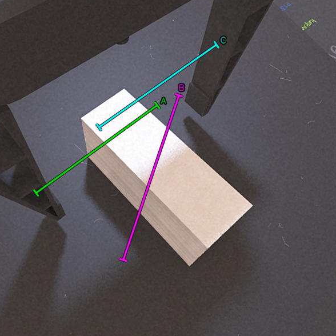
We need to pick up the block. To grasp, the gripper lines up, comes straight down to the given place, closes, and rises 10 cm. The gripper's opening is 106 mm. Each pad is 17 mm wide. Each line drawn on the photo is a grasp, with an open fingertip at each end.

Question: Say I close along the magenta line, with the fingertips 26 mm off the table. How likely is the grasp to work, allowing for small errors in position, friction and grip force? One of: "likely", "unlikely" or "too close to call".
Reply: likely
